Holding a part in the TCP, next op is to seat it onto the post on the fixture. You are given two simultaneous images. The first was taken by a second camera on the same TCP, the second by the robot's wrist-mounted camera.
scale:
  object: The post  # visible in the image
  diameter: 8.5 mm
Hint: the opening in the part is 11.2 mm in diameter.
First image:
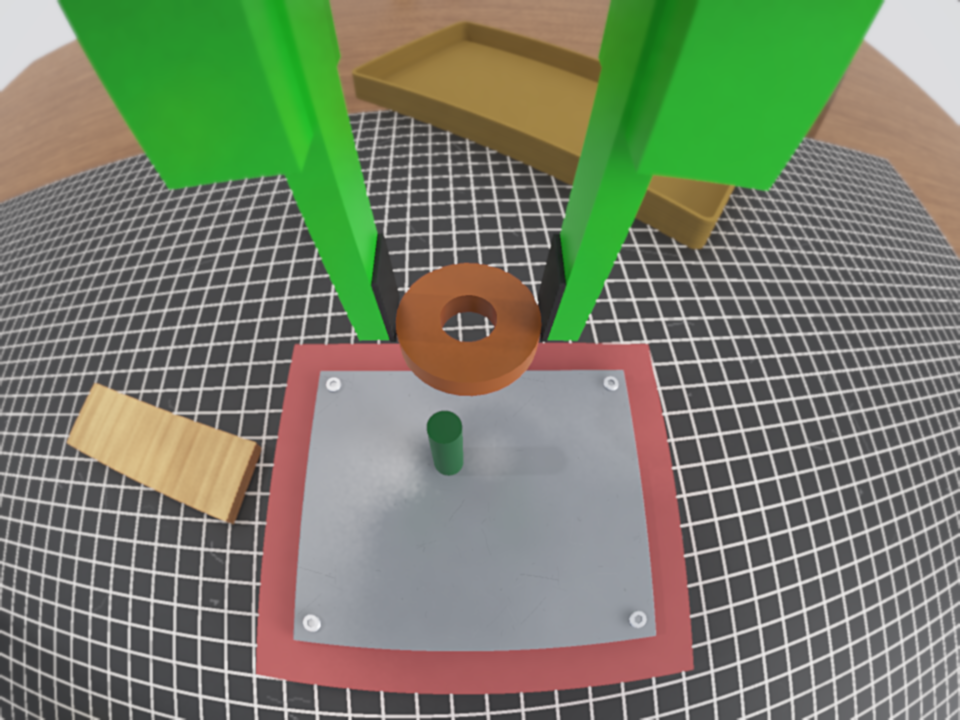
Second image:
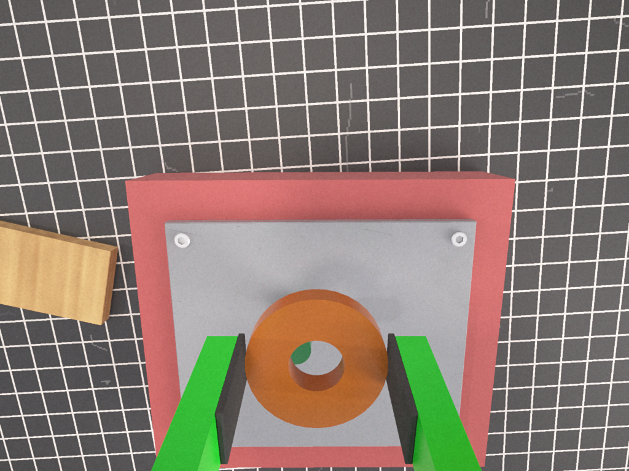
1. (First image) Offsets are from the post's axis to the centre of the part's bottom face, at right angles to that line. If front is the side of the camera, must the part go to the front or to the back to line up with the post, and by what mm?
To the front, 11.3 mm.
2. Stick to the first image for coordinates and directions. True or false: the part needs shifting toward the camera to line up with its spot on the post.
True
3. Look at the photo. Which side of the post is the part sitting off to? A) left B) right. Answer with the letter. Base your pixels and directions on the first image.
B
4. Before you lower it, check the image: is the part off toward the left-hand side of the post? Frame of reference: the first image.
No
